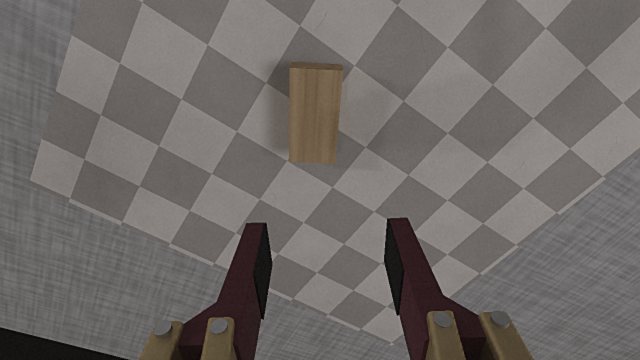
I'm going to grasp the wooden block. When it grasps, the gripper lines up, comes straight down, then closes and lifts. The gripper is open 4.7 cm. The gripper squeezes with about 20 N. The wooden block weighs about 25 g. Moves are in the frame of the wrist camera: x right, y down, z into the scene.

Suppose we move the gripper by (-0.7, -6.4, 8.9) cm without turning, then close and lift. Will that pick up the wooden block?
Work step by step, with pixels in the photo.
Open fingertips: (279, 122) and (349, 120)
Their height above the table: 2.3 cm
Way in: clear.
Between the pads: nothing. They close 0.4 cm short of it.
Answer: No.
